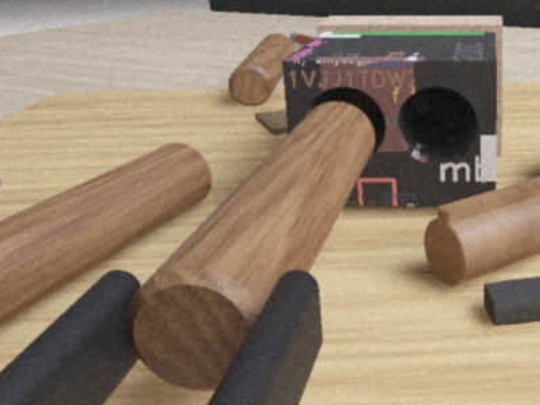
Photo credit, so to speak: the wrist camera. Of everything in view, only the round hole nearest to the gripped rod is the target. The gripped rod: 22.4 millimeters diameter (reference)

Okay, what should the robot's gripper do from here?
It's lined up and straight, so guide it straight in.
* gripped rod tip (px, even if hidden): (339, 135)
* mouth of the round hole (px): (345, 126)
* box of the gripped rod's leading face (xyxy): [308, 106, 369, 164]
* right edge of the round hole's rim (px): (385, 126)
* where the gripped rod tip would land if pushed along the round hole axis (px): (345, 126)
